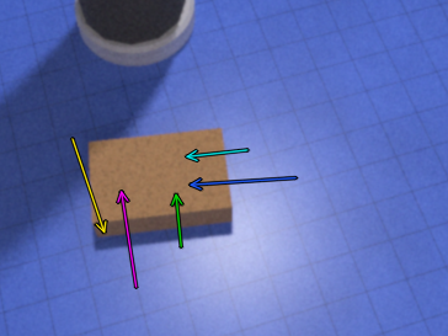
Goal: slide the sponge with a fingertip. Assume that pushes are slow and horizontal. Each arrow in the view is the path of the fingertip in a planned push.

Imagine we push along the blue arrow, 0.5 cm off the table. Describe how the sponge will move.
It slides along with almost no turn.

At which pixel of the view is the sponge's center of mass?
(160, 181)

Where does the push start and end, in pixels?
From (296, 177) to (190, 184)
